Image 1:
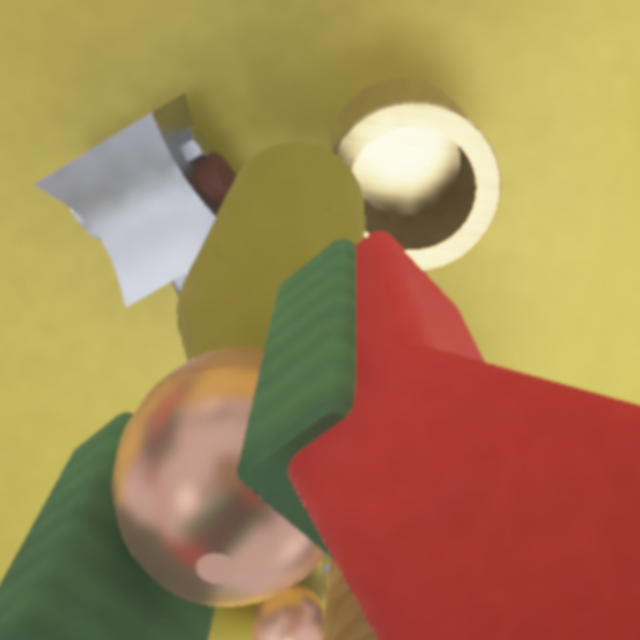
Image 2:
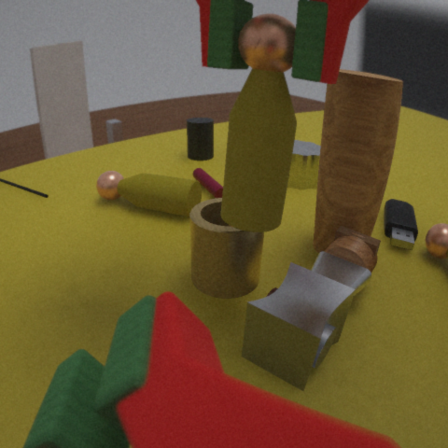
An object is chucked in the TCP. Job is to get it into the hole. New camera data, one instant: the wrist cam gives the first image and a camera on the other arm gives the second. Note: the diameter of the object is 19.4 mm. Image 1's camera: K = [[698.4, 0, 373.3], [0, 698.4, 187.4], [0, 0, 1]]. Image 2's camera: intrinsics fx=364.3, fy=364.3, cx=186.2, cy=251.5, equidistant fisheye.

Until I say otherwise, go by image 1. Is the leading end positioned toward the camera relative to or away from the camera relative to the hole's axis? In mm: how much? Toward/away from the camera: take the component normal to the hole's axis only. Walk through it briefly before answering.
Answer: Image 1: leading end at (297, 205), hole at (412, 190)
Image 2: leading end at (250, 218), hole at (227, 213)
Let g be the gap along the axis, d the offset away from image 1's camera, and s the offset to the right in image 1
s ≈ -17.3 mm
In image 1 it looks -2.6 mm out along the axis: 0.29 g + 0.92 d + 0.27 s = -2.6
In image 2 it looks -1.4 mm out along the axis: 0.89 g + 0.18 d + 0.41 s = -1.4
Solving: g = 6.3 mm, d = 0.3 mm
Answer: 0.3 mm away
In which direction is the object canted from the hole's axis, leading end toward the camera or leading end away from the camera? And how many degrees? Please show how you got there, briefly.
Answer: If it were straight, the object would be seen about 18° from end-on
It's seen about 22° from end-on
Its back end leans 22 - 18 = 4° away from the camera, so its leading end points toward the camera
Answer: 4 deg toward
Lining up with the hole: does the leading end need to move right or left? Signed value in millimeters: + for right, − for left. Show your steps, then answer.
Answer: Leading end at (297, 205), hole at (412, 190)
Gap along the axis ≈ 6.3 mm
Pushed straight in, it lands at (300, 193)
Its miss has a component of 112.0 px left
Scale that way ≈ 6.46 px/mm
Offset = 112.0 / 6.46 = 17.3 mm
Answer: 17.3
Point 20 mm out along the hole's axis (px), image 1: (425, 233)
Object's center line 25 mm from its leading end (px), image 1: (279, 285)
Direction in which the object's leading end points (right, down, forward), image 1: [-0.02, -0.34, 0.94]
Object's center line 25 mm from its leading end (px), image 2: (260, 141)
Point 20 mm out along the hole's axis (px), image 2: (229, 160)
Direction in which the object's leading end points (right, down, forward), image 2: [-0.04, 0.85, 0.53]
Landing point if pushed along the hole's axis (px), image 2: (249, 235)
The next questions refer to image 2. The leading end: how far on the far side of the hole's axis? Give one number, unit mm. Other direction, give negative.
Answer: -15.4
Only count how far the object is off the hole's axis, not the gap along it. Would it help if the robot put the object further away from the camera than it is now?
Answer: Yes
